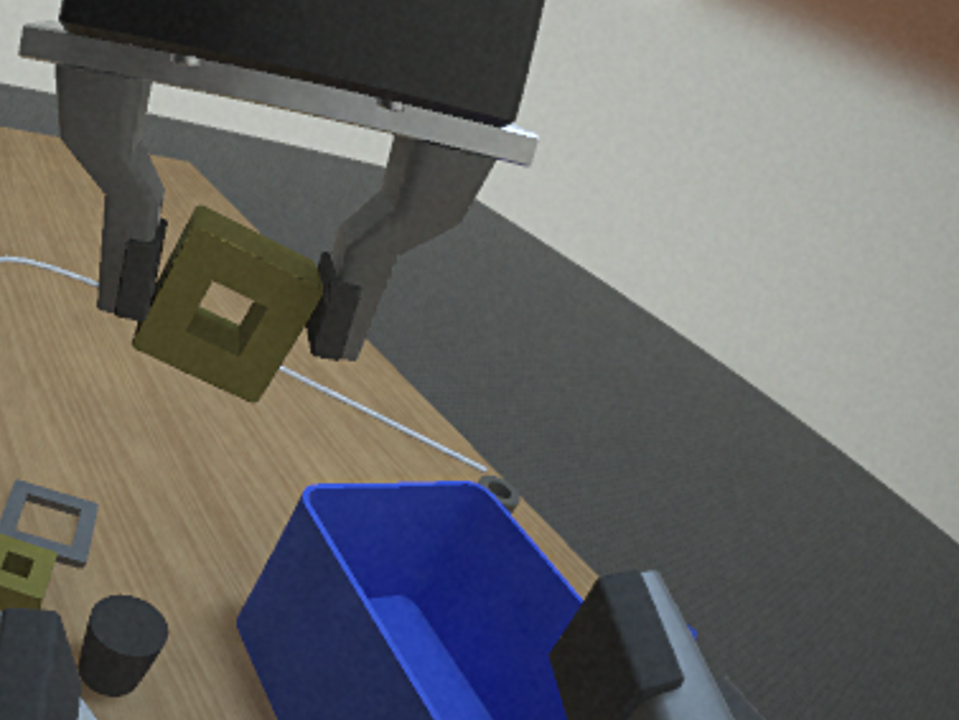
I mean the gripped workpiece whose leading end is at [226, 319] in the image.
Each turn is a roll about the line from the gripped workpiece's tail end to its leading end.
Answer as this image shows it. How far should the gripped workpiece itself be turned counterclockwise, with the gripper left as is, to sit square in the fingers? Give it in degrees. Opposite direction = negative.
15

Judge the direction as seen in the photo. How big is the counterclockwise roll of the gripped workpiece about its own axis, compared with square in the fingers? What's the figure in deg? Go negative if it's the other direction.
-15

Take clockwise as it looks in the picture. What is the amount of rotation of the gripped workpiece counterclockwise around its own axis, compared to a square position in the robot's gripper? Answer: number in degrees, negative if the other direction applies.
-15

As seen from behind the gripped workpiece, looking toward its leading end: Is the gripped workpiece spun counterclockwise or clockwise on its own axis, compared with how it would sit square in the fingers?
counterclockwise
